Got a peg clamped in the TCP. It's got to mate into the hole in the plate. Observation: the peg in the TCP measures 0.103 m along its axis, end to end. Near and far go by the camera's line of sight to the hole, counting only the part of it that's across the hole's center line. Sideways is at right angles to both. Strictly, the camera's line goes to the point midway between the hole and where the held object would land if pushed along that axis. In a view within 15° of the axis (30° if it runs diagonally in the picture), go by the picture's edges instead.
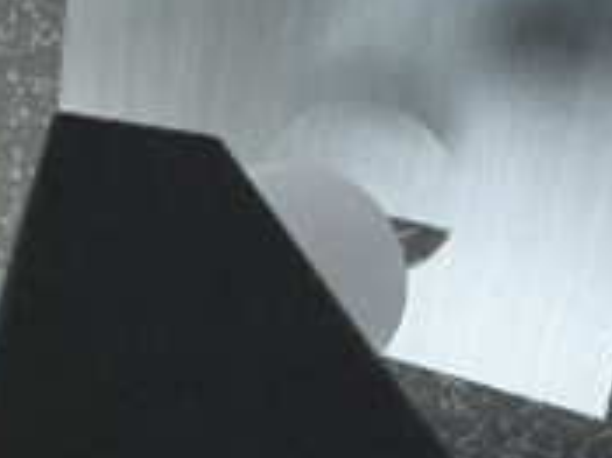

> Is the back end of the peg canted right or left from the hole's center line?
Left
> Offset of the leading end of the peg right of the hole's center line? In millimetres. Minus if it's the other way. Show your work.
Tip at (292, 272), hole at (360, 190)
Gap along the axis ≈ 28.9 mm
Pushed straight in, it lands at (341, 183)
Its miss has a component of 19.1 px left
Scale that way ≈ 7.46 px/mm
Offset = 19.1 / 7.46 = 2.6 mm
Final answer: -2.6
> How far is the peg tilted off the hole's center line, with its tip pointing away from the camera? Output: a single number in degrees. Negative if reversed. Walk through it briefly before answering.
Tip at (292, 272)
10 mm back along its center line: (270, 290)
If it were straight, that would be at (271, 311)
The difference has a component of 16.4 px toward the camera
At about 7.89 px/mm, that's 16.4 / 7.89 = 2.1 mm
Its back end leans asin(2.1 / 10) = 12° that way, so its tip points away from the camera
Final answer: 12
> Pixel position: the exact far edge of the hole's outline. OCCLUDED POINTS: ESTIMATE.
(320, 263)
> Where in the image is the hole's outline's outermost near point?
(401, 111)
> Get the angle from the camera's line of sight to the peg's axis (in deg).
18°
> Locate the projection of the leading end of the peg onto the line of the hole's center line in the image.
(314, 280)
